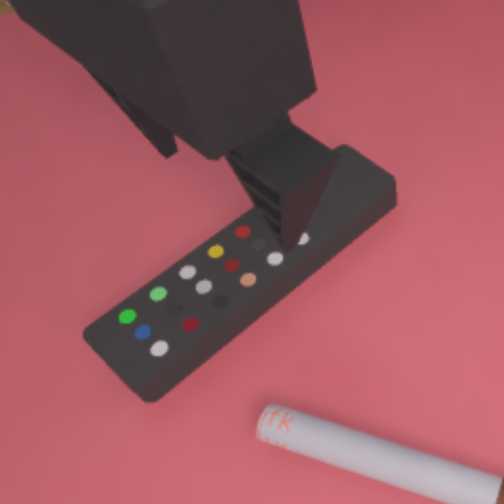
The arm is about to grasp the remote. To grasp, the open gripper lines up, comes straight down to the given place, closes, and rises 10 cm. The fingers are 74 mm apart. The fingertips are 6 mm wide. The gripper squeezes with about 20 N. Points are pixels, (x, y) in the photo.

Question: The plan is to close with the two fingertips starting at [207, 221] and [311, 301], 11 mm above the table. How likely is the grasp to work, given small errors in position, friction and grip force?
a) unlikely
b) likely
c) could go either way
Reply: b
